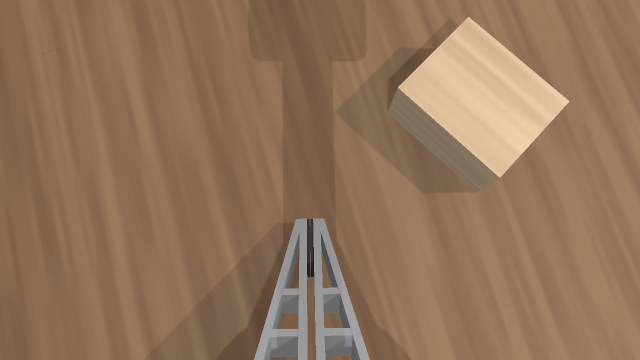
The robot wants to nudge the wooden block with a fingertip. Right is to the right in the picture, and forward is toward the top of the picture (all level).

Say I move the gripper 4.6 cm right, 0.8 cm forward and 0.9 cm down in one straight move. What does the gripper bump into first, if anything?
The table

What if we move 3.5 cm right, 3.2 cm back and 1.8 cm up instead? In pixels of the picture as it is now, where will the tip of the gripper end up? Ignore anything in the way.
[447, 341]

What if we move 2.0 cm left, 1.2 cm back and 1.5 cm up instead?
[234, 264]
